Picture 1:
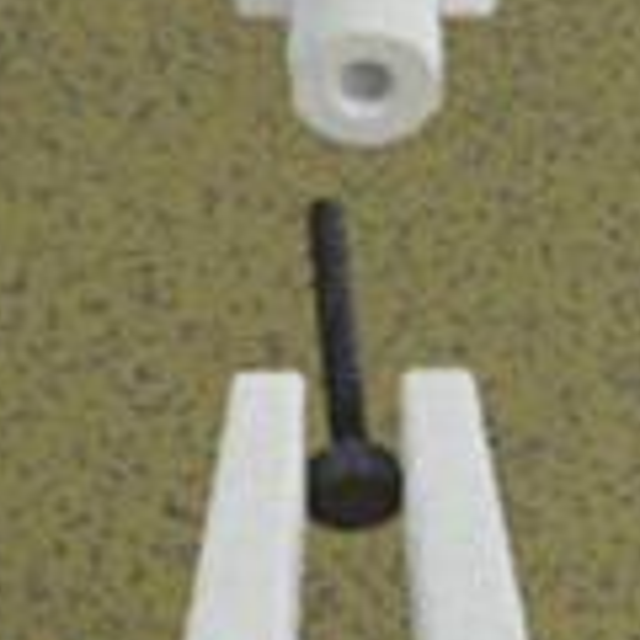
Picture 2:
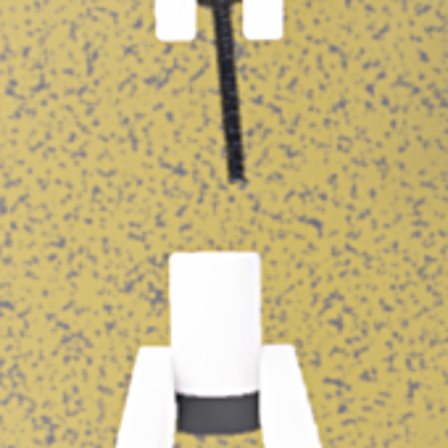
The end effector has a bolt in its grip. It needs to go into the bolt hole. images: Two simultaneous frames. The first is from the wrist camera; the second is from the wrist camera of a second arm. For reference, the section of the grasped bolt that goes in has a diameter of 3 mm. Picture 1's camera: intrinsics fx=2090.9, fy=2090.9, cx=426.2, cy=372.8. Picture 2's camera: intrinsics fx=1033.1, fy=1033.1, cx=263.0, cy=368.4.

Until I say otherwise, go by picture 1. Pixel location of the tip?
(324, 208)

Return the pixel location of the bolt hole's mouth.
(365, 89)

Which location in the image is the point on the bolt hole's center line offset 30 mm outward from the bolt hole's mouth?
(370, 370)

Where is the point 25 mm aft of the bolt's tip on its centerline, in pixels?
(352, 472)

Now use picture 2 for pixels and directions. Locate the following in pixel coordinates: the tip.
(237, 182)

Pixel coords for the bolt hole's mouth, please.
(215, 254)

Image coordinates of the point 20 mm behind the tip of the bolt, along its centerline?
(223, 35)

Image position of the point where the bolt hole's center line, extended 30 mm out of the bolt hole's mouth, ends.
(210, 25)

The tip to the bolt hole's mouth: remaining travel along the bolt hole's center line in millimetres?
9.7 mm

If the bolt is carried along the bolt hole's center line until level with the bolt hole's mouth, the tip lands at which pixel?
(238, 253)

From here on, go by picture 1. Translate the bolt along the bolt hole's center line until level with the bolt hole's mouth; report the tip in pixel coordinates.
(324, 125)

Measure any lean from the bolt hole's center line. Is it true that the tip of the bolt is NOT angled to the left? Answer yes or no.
no

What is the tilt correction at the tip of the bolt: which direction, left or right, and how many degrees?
Right, 4°

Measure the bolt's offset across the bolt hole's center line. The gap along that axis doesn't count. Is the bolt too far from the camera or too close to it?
Too far from the camera, by 3.7 mm.

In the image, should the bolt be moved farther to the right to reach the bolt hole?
Yes

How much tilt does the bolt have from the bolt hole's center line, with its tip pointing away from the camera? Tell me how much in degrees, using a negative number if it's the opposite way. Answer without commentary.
-4

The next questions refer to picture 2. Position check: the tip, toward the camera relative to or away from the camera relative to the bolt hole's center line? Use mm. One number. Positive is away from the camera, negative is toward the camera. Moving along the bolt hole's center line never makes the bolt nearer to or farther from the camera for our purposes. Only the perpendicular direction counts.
3.7

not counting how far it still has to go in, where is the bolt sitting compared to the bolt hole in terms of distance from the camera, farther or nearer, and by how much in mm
farther, 3.7 mm
